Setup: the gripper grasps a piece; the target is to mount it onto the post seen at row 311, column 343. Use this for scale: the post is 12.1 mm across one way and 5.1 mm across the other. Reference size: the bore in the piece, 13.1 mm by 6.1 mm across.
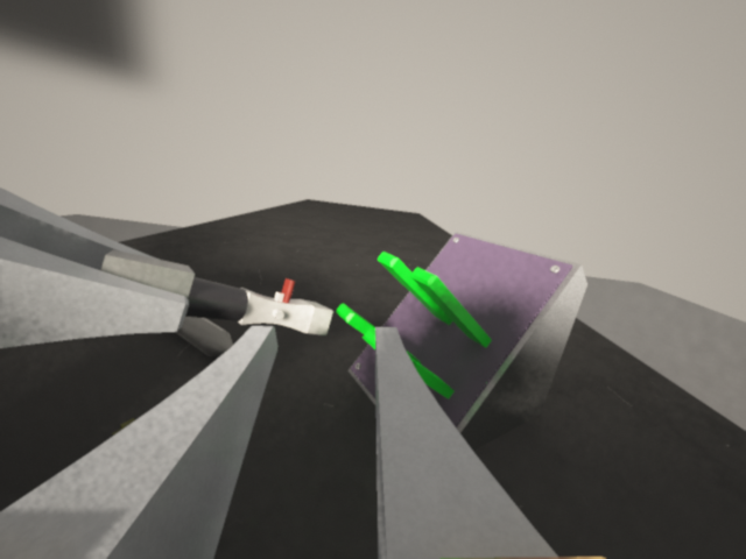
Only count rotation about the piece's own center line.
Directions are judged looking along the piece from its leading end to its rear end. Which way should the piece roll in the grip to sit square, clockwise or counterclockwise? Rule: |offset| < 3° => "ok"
counterclockwise
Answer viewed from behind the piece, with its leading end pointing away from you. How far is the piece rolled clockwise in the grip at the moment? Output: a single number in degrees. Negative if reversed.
-11
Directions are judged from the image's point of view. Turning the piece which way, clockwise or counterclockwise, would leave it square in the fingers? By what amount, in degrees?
clockwise, 11°
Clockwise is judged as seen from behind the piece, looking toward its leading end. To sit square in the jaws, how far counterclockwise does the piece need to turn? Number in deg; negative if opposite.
-11
